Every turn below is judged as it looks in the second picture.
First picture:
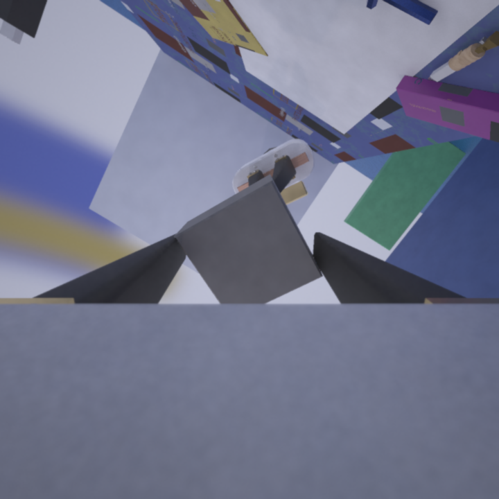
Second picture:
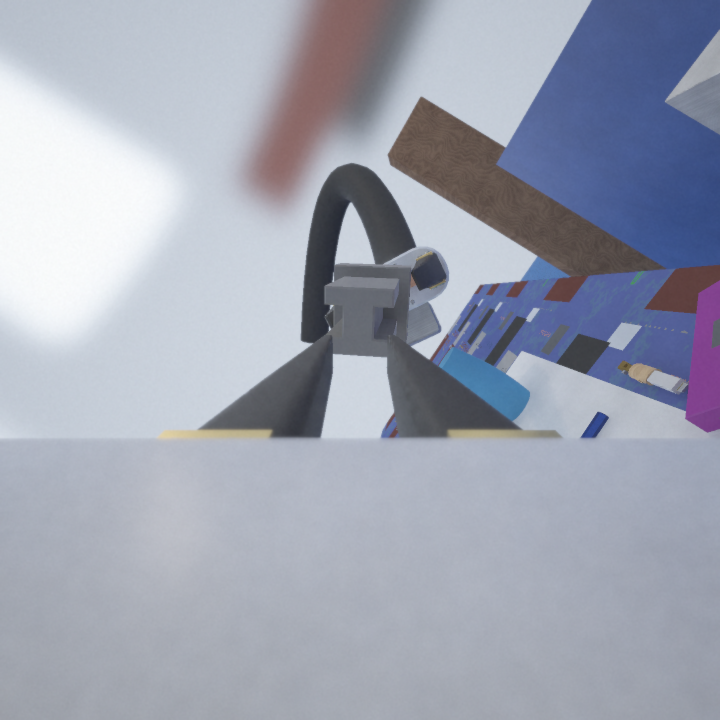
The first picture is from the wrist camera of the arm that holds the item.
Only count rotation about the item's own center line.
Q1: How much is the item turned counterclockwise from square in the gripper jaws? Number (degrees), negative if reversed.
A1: -30
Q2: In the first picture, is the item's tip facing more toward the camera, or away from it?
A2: away
